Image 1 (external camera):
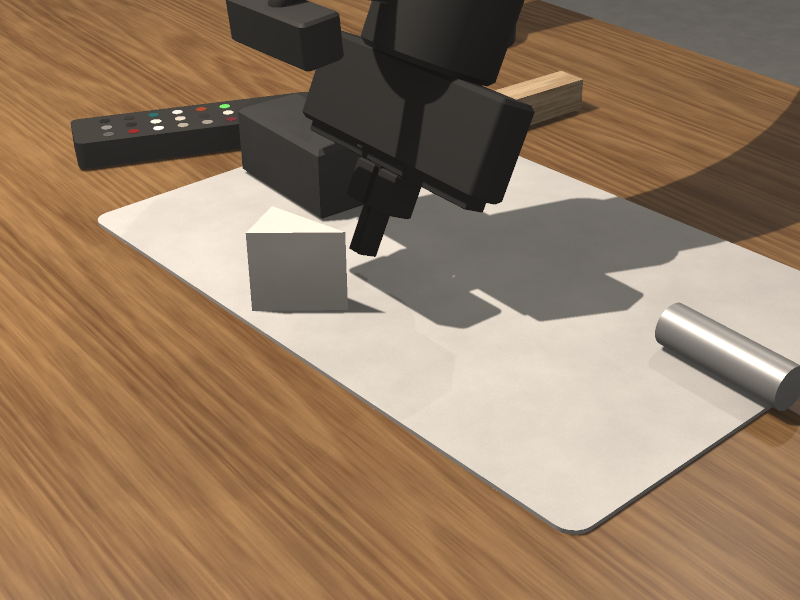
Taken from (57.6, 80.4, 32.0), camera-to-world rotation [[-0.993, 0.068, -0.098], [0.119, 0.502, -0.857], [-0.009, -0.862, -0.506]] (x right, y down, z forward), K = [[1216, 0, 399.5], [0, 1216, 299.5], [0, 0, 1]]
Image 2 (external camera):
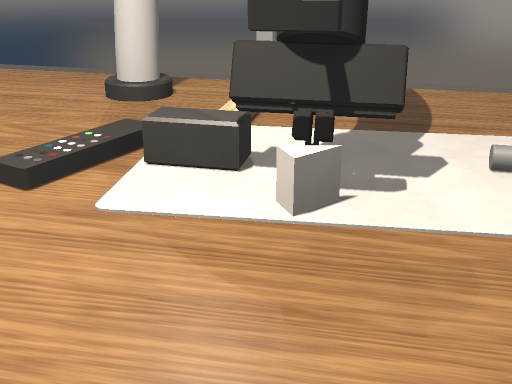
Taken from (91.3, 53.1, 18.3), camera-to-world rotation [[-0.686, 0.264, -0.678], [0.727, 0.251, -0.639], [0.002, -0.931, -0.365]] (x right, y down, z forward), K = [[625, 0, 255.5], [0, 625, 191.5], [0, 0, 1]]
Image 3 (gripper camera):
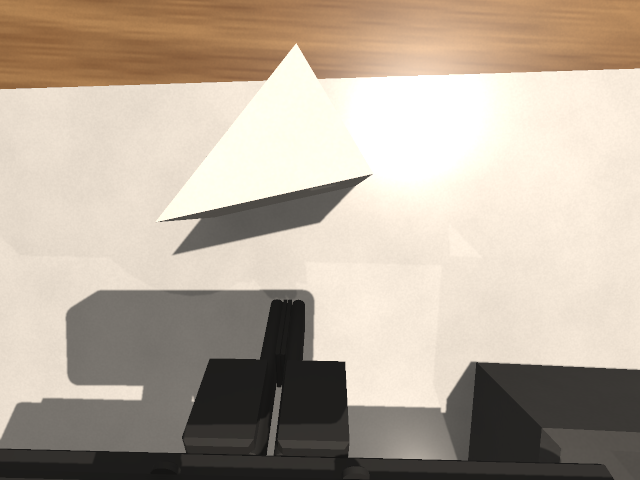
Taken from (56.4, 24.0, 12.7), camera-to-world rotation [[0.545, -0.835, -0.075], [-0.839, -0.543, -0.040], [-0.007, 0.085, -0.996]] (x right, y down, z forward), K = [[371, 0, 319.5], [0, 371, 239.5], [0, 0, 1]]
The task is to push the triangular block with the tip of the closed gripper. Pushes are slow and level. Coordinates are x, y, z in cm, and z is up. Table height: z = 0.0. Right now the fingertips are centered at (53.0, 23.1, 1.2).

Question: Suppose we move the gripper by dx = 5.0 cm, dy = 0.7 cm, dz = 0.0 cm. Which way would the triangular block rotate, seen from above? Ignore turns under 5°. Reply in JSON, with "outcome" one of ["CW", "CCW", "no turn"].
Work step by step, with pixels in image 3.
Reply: The push goes from (288, 315) to (356, 168).
In image 3, it goes mostly up.
The center of mass is at (284, 160). Projected to the push's height, it's at (288, 165).
The push's line passes right of the center of mass.
Pushing up, right of the center of mass, turns it counterclockwise.
Answer: {"outcome": "CCW"}
